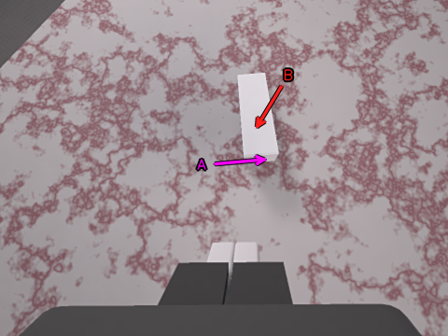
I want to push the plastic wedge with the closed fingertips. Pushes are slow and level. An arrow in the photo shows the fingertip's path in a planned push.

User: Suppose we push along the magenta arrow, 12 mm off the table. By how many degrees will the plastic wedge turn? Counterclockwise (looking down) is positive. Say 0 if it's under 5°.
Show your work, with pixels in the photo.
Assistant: The push goes from [215, 163] to [264, 159].
In the photo, it goes mostly right.
The center of mass is at [256, 125].
The push's line passes below the center of mass.
Pushing right, below the center of mass, turns it counterclockwise.
Answer: 42
